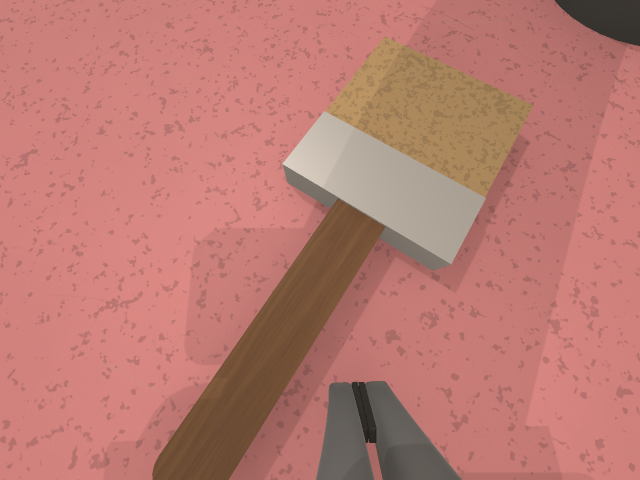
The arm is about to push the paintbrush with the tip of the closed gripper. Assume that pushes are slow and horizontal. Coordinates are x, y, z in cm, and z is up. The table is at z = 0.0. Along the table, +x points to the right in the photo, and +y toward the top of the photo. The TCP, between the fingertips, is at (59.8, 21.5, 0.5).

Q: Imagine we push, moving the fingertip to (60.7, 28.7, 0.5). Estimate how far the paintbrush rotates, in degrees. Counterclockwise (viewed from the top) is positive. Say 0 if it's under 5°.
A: 0
